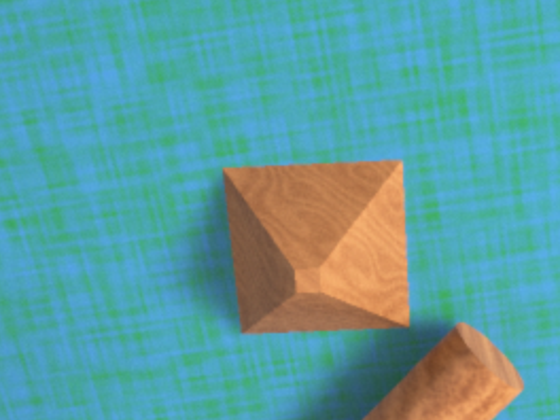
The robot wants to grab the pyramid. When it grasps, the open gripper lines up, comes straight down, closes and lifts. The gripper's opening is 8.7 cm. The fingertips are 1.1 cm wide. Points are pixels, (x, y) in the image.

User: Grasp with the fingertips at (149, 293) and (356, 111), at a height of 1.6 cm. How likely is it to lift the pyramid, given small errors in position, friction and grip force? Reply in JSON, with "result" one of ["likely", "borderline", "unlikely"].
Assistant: {"result": "unlikely"}
